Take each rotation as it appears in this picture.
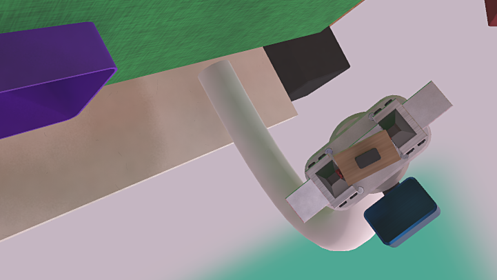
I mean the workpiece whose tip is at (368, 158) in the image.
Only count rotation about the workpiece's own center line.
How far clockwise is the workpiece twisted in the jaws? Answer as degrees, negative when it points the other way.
12
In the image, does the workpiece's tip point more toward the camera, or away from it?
Toward
